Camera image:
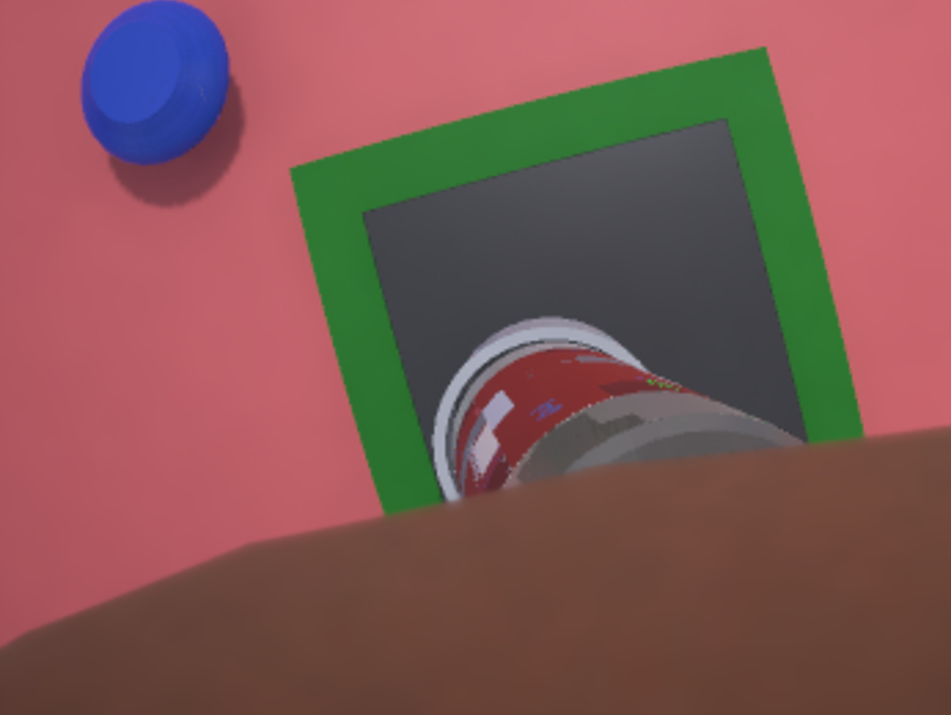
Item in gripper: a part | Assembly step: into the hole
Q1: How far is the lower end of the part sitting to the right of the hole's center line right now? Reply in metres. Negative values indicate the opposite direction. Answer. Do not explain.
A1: 0.0000
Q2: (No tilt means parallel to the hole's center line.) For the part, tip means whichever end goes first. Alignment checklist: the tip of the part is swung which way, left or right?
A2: left
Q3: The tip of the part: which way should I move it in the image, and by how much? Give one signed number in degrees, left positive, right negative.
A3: -9°
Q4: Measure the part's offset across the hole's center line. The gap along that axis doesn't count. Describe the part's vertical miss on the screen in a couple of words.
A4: Too far up
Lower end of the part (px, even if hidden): (554, 443)
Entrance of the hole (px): (553, 447)
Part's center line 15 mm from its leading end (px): (564, 456)
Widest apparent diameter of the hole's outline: 216 px
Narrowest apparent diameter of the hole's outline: 209 px
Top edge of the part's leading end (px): (553, 349)
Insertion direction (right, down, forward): [-0.10, 0.00, 1.00]
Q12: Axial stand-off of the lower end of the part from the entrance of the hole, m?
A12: Unclear when looking along the axis: probably 0.0000 to 0.0120 m. A side view would settle it.
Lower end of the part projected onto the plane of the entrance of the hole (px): (553, 439)
